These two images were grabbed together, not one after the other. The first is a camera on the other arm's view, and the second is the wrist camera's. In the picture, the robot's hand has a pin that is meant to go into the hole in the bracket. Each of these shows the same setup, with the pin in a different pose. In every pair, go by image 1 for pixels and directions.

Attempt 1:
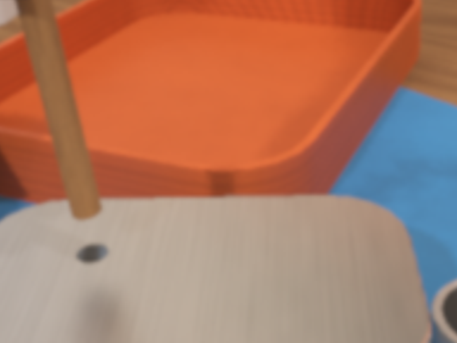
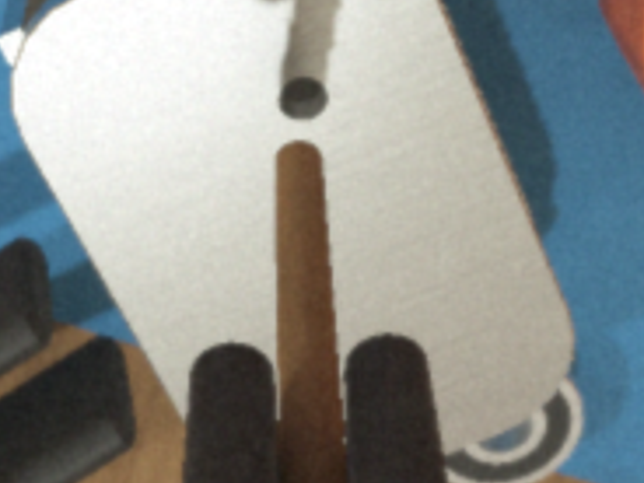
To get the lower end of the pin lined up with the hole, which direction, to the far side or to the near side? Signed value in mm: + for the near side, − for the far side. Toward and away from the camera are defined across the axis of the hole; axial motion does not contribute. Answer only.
-2.1
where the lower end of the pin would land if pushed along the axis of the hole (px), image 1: [94, 259]

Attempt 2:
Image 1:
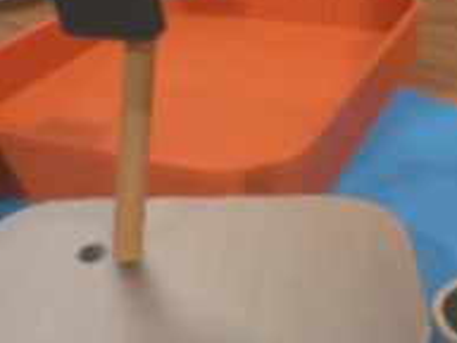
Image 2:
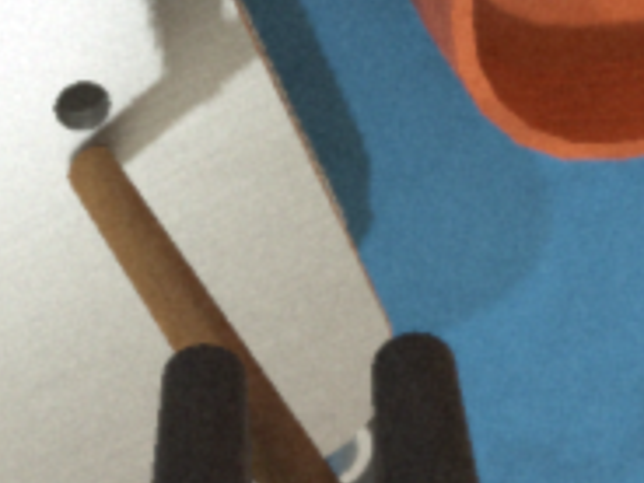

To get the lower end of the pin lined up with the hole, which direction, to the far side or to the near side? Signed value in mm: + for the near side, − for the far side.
-4.3
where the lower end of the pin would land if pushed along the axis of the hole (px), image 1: [127, 259]

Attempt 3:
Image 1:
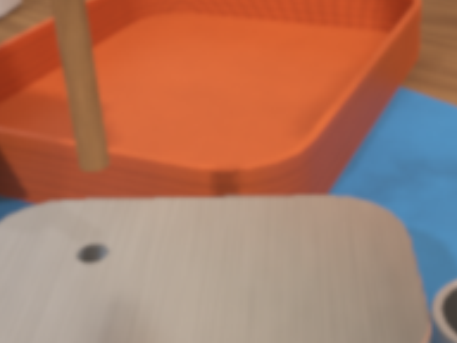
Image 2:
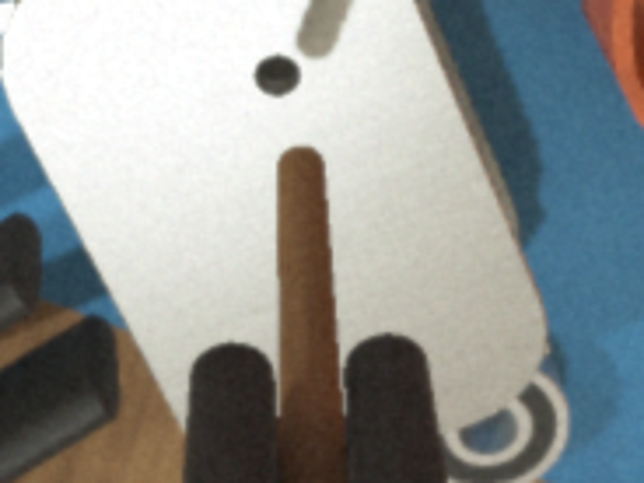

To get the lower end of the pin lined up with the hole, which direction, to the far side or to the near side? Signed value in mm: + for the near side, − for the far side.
0.9
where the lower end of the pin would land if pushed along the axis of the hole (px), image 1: [107, 247]

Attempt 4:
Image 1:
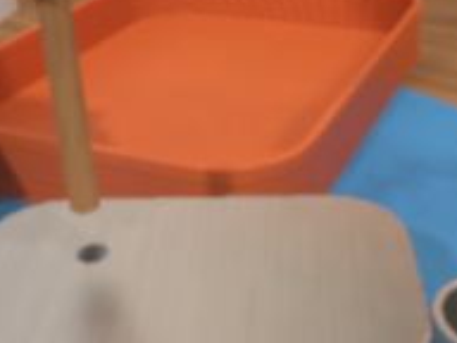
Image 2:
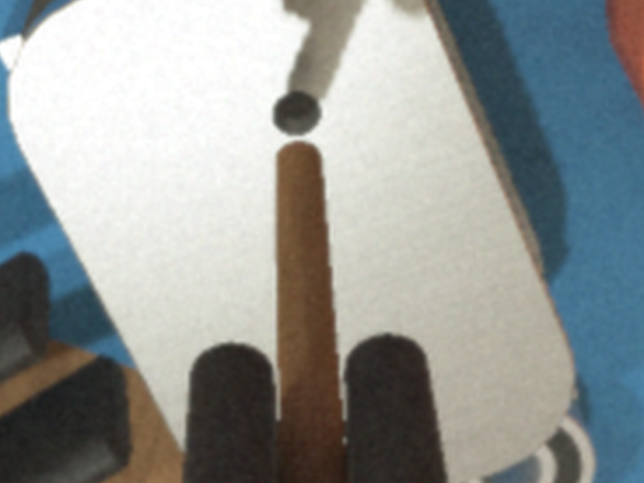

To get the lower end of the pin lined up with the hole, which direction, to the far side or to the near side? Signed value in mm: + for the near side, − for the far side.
0.0
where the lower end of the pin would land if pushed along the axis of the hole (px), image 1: [92, 253]

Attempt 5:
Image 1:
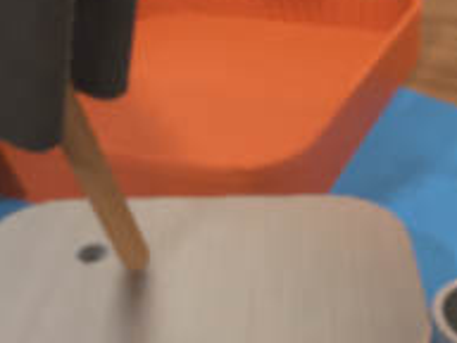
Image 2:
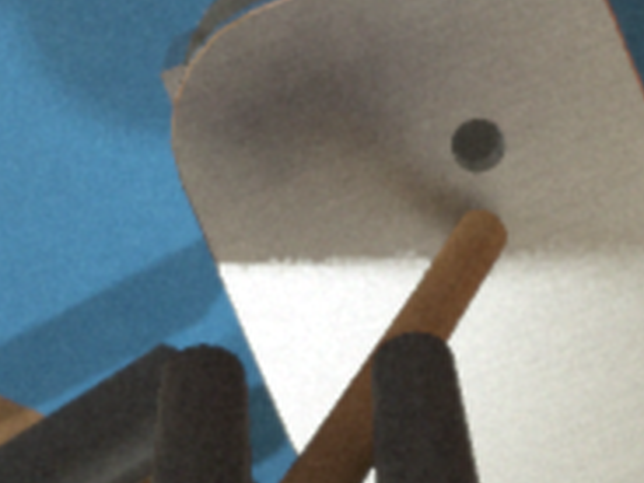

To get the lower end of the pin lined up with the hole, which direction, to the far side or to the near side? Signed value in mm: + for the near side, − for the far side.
-5.8
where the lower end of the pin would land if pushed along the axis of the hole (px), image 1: [136, 263]

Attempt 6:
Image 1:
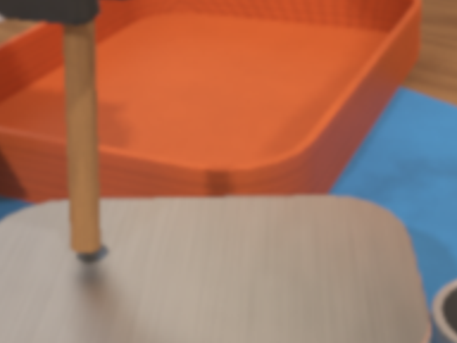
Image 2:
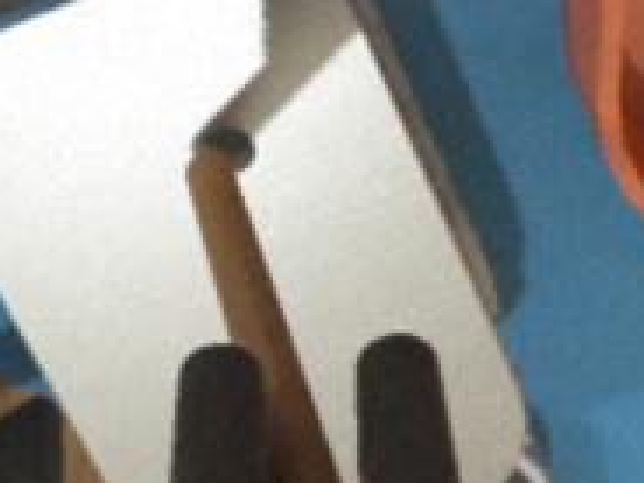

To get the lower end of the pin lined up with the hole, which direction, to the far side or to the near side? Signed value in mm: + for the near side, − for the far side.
-2.1
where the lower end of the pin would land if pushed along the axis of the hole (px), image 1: [88, 260]
